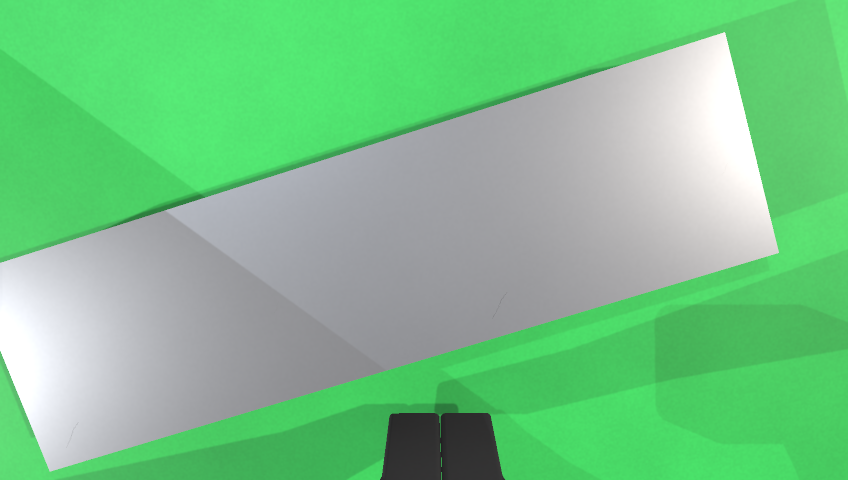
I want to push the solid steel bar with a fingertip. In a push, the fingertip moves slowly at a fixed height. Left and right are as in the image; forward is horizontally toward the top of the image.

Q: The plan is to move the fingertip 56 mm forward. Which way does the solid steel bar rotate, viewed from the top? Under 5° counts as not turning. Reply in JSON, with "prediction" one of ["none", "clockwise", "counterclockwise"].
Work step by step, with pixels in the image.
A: The push goes from [440, 427] to [438, 157].
In the image, it goes mostly up.
The center of mass is at [375, 254].
The push's line passes right of the center of mass.
Pushing up, right of the center of mass, turns it counterclockwise.
Answer: {"prediction": "counterclockwise"}
